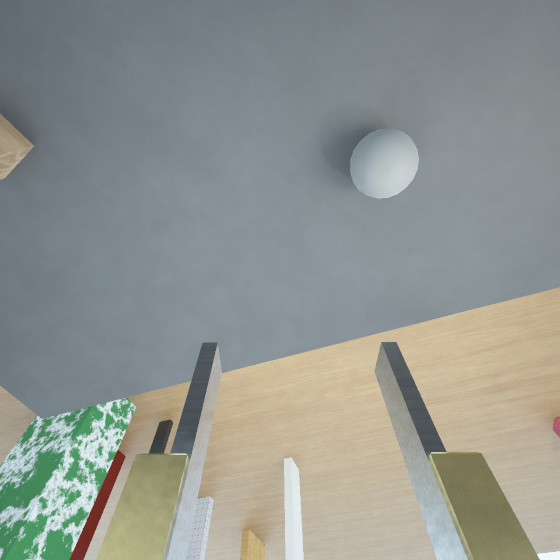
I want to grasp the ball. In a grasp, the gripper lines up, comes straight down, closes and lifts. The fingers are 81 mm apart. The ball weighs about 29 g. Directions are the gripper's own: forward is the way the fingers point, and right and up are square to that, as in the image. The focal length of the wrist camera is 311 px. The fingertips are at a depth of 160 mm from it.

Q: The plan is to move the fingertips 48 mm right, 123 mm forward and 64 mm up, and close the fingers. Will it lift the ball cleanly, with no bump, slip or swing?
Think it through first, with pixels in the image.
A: Open fingertips: (302, 170) and (412, 170)
Their height above the table: 11 mm
Way in: clear.
The fingers overlap it by 34 mm from their tips.
Width at the pads: 44 mm
Once gripped, the pads press on it head-on.
Weight: about 29 g
Center of mass: (383, 164), 7 mm horizontally from the middle of where it's gripped
The pads can hold that.
Answer: Yes.
